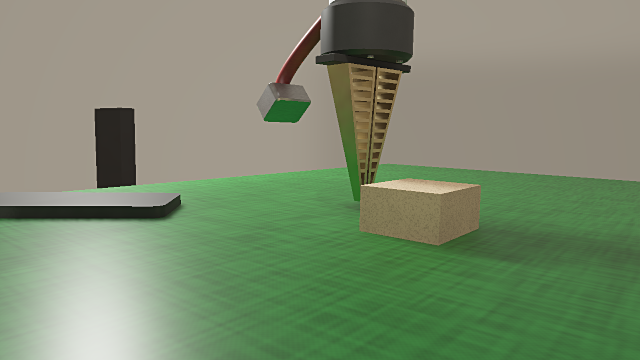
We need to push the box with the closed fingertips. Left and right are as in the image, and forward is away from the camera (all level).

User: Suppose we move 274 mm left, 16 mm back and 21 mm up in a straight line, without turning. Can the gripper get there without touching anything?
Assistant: Yes
